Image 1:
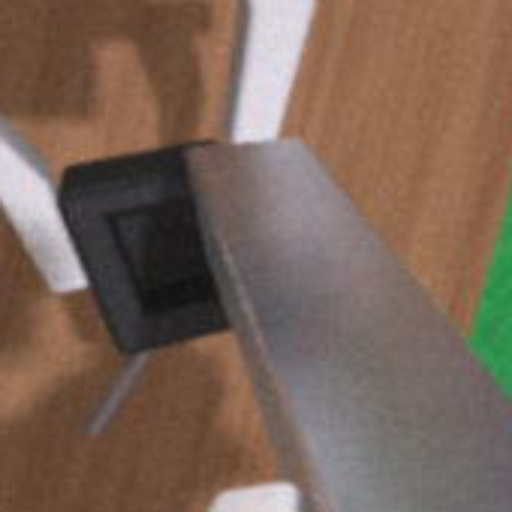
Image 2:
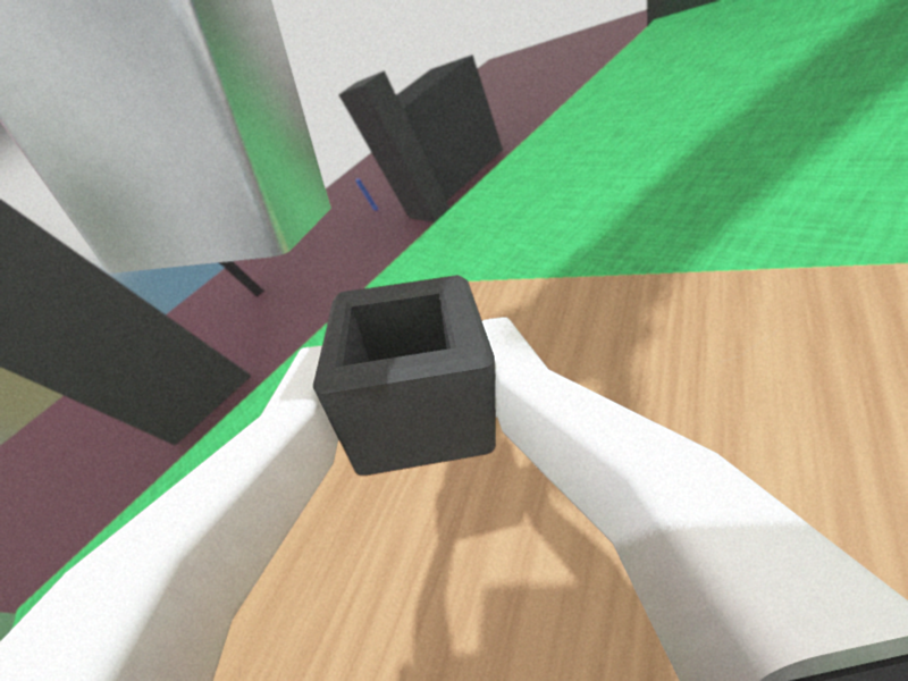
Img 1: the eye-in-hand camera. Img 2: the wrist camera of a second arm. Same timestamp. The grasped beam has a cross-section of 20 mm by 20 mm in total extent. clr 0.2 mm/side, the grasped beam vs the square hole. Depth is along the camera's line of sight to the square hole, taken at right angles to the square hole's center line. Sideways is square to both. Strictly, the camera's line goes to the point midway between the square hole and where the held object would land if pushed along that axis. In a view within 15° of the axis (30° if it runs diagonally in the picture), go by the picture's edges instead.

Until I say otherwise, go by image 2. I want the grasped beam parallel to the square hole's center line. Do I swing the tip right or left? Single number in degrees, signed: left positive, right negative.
-1

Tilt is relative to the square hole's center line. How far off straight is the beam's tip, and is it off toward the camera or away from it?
4°, toward the camera

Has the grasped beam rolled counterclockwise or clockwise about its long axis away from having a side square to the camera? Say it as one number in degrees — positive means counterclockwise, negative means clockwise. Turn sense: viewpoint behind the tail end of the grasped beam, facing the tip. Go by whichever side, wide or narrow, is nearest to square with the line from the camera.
-31

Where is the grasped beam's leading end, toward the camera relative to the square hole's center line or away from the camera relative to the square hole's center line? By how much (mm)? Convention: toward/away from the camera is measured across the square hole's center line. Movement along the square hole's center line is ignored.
8.6 mm toward

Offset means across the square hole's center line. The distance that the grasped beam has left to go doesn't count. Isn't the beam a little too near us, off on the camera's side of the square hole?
Yes
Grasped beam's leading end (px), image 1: x=257, y=201
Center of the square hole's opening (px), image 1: x=180, y=256
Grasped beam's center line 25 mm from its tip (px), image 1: x=281, y=247
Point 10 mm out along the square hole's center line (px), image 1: x=184, y=270
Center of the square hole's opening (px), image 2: x=395, y=322
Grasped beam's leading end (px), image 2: x=237, y=234
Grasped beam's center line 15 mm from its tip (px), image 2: x=172, y=91
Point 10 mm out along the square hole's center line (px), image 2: x=385, y=279
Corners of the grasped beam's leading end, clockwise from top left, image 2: x=99, y=274, x=203, y=219, x=333, y=205, x=285, y=255
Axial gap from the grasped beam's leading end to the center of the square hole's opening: 26.6 mm
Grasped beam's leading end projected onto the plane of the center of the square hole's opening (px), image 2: x=308, y=379
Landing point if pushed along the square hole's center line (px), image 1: x=239, y=173
